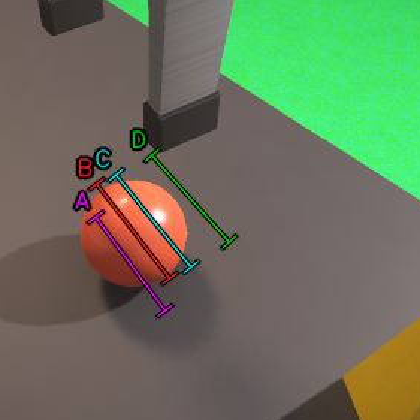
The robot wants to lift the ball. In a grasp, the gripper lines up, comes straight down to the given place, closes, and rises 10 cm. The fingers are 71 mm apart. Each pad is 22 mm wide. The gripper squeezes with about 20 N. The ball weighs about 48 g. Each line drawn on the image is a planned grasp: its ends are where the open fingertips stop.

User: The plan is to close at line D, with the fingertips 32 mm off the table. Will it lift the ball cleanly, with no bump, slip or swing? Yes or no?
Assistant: No
